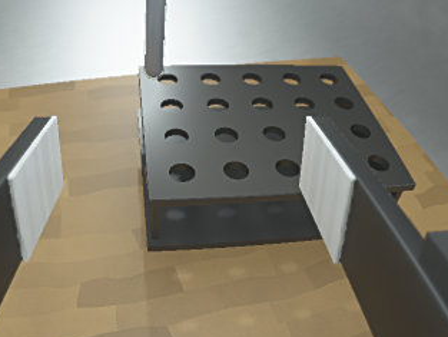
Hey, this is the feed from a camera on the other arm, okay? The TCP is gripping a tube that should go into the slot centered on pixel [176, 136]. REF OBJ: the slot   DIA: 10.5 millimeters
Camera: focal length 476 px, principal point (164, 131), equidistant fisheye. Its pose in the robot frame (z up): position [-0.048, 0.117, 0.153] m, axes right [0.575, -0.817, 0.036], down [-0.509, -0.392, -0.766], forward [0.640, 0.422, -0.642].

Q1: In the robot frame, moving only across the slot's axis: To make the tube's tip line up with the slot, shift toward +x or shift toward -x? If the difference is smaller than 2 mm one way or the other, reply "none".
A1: +x
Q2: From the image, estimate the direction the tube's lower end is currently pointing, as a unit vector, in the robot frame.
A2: [0.00, 0.00, -1.00]
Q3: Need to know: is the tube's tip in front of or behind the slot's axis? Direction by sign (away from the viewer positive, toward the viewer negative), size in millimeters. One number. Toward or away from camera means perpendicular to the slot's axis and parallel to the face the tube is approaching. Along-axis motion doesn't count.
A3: 1.0
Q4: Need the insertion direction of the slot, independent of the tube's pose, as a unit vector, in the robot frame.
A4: [0.00, 0.00, -1.00]
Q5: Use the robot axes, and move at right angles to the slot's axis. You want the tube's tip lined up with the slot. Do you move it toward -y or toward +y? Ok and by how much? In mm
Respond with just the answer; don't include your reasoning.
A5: 9.3 mm -y
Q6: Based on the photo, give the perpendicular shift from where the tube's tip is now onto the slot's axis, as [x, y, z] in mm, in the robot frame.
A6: [4.9, -9.3, 0.0]
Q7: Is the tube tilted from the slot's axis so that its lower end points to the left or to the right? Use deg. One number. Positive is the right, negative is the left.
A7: 0.0
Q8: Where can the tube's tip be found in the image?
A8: (153, 77)
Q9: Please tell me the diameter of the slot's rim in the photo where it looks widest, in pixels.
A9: 25
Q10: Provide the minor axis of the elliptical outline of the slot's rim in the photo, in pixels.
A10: 16
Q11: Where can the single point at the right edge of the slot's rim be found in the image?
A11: (188, 136)
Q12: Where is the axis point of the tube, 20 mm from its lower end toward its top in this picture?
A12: (154, 32)
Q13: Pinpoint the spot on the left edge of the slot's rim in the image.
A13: (164, 135)
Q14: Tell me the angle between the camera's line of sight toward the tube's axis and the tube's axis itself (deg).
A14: 56.5
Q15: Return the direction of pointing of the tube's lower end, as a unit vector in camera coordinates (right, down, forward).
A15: [-0.04, 0.77, 0.64]
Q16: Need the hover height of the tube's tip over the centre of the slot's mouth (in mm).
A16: 28.5
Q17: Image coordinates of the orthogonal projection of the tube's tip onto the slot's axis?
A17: (180, 80)
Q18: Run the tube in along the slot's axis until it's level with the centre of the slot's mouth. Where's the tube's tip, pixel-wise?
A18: (152, 133)
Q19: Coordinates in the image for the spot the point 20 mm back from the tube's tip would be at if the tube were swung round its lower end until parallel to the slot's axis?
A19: (154, 32)
